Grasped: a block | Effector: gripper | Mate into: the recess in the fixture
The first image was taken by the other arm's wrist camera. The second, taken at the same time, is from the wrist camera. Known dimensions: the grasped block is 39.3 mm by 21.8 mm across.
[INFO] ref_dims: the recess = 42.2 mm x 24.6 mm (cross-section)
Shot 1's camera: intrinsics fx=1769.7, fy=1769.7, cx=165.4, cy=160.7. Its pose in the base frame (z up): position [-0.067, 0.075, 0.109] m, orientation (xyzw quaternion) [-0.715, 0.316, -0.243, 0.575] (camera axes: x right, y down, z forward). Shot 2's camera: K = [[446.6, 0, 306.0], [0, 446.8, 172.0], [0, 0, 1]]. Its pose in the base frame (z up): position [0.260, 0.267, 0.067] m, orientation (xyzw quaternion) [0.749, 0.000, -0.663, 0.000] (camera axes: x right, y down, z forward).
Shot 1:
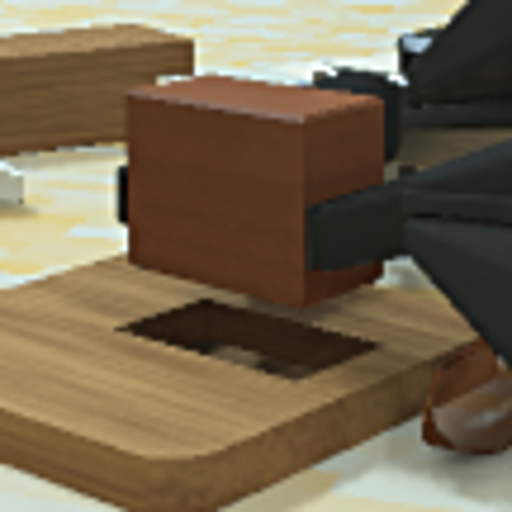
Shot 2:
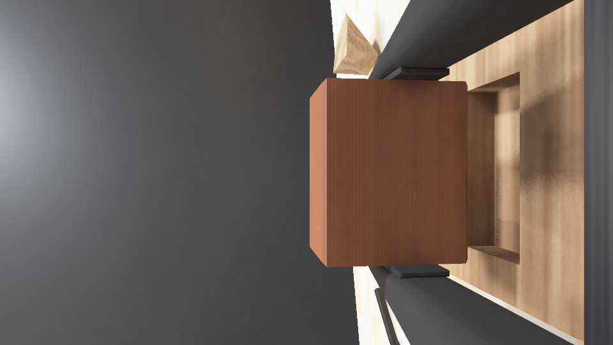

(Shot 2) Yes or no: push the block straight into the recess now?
Yes. It's lined up and straight, so push it straight in.
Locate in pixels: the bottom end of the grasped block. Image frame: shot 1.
(253, 275)
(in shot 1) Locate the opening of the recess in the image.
(246, 336)
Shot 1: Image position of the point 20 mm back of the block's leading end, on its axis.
(253, 162)
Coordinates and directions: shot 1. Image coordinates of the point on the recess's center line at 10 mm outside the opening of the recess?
(246, 282)
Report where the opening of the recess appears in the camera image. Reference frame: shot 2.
(489, 168)
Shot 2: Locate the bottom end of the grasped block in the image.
(447, 172)
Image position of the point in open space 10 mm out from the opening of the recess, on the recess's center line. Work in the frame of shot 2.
(451, 168)
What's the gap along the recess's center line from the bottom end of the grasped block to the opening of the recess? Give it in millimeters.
11.2 mm
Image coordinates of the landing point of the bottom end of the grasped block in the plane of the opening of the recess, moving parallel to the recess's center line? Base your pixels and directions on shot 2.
(491, 172)
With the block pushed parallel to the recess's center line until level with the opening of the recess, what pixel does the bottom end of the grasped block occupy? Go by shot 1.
(254, 336)
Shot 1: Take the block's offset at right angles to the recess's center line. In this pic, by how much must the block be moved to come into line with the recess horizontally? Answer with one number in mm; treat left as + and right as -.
+1.3 mm
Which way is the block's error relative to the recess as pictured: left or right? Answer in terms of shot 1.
Right
